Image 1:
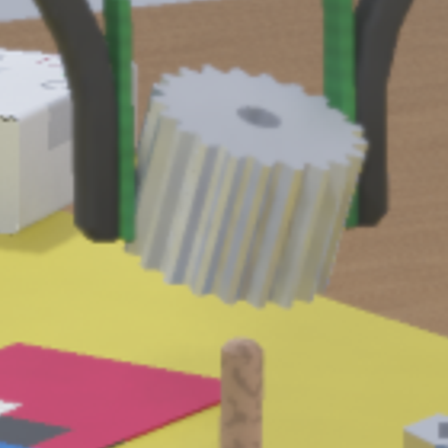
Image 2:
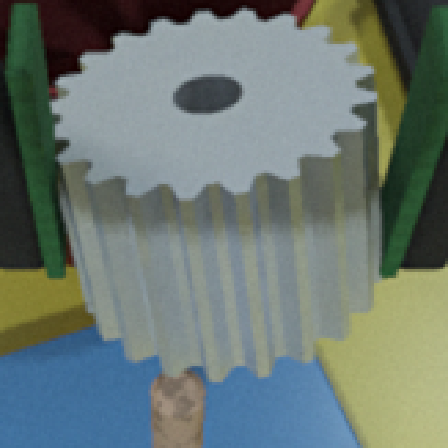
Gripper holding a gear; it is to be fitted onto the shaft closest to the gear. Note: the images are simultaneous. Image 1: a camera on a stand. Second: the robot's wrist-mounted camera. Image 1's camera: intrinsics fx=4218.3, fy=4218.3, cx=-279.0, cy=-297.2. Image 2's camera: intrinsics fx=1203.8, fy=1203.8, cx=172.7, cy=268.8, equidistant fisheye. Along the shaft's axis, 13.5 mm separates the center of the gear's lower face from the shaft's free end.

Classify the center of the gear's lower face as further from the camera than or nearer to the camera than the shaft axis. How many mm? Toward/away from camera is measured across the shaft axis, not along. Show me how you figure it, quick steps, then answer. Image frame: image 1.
Image 1: lower end at (222, 253), shaft at (242, 341)
Image 2: lower end at (232, 271), shaft at (178, 387)
Let g be the gap along the axis, d the offset away from image 1's camera, and s the offset to the right in image 1
s ≈ -2.8 mm
In image 1 it looks 11.3 mm out along the axis: 0.97 g + 0.25 d = 11.3
In image 2 it looks 11.2 mm out along the axis: 0.44 g - 0.84 d + 0.31 s = 11.2
Solving: g = 13.5 mm, d = -7.3 mm
=> Nearer, 7.3 mm
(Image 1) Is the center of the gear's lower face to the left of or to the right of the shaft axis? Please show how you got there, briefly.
Lower end at (222, 253), shaft at (242, 341)
Gap along the axis ≈ 13.5 mm
Pushed straight on, it lands at (221, 354)
Its miss has a component of 21.1 px to the left
Scale that way ≈ 7.58 px/mm
Offset = 21.1 / 7.58 = 2.8 mm
=> Left
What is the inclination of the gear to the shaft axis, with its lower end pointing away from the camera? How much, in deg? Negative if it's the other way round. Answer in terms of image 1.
13
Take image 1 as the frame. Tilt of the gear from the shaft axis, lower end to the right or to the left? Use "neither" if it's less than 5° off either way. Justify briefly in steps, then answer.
Lower end at (222, 253)
20 mm back along its center line: (258, 119)
If it were straight, that would be at (223, 104)
The difference has a component of 35.3 px to the right
At about 7.71 px/mm, that's 35.3 / 7.71 = 4.6 mm
Its back end leans asin(4.6 / 20) = 13° that way, so its lower end points to the left
=> Left
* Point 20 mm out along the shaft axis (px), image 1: (243, 194)
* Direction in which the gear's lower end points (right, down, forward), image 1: [-0.20, 0.92, 0.34]
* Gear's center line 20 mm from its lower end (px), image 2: (208, 97)
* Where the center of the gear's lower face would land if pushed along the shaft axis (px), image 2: (227, 338)
